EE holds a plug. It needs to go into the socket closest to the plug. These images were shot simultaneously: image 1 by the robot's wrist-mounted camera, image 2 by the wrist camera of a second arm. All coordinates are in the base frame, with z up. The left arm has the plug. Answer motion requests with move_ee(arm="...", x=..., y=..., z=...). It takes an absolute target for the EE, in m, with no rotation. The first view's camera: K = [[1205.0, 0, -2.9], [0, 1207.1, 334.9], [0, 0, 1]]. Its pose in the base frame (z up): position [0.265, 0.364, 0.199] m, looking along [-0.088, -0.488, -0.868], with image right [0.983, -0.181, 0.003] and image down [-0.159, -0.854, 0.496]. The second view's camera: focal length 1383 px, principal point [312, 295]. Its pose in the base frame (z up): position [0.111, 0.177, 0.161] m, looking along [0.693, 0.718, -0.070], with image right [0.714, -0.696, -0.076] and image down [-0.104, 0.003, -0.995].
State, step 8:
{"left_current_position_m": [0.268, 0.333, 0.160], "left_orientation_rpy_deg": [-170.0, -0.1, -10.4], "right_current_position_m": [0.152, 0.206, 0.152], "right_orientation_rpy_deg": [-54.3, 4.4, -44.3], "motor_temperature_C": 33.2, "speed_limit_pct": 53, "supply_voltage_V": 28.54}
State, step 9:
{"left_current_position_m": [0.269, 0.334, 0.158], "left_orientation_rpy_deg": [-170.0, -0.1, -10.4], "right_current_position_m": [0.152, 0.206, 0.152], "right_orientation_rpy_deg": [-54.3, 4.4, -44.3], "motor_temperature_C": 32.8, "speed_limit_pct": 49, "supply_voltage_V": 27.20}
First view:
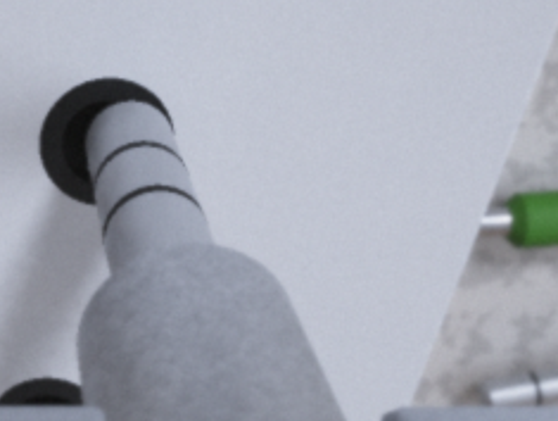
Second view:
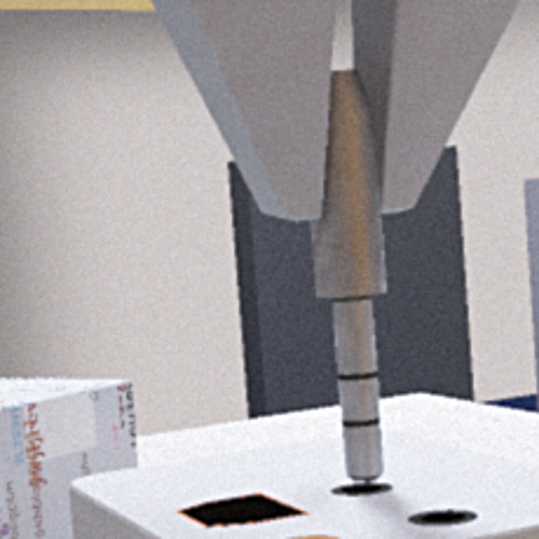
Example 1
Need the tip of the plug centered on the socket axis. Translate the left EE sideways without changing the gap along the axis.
move_ee(arm="left", x=0.267, y=0.333, z=0.158)
